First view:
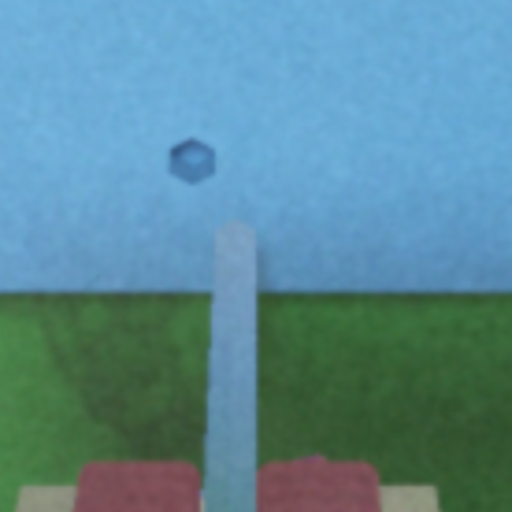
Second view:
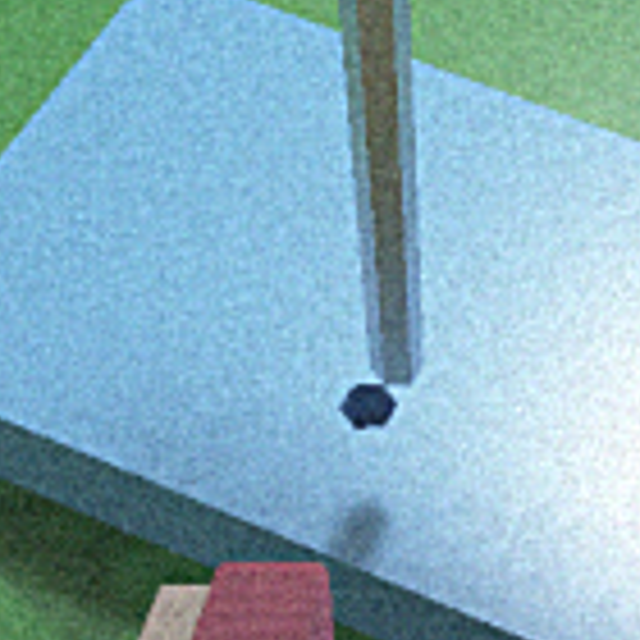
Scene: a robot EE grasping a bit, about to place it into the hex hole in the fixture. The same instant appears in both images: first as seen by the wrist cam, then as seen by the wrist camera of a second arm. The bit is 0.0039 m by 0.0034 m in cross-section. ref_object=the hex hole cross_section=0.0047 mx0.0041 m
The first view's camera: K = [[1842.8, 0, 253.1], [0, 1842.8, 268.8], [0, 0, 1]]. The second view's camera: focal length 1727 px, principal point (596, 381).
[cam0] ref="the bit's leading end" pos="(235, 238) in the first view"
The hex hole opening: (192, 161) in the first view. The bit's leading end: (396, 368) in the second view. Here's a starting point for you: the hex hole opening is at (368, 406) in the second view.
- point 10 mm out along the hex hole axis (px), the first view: (188, 208)
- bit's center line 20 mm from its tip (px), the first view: (233, 354)
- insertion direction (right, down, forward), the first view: [0.00, -0.45, 0.89]
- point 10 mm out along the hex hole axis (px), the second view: (362, 335)
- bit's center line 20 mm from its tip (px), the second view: (386, 196)
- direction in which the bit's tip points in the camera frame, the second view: [-0.06, 0.53, 0.84]
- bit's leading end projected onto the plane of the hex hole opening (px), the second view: (401, 446)
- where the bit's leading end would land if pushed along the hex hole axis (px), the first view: (236, 184)

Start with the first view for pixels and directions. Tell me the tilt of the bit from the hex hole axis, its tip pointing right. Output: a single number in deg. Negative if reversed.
0

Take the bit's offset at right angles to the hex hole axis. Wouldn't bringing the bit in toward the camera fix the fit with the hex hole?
Yes

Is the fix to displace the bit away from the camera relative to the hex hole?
No

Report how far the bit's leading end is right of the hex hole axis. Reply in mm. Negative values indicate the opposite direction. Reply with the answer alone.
4.1

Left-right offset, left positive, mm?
-4.1 mm

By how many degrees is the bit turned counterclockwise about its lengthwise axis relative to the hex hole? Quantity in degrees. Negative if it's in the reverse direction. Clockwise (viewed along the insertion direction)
0

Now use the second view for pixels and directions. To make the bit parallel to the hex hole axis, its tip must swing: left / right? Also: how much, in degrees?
0°
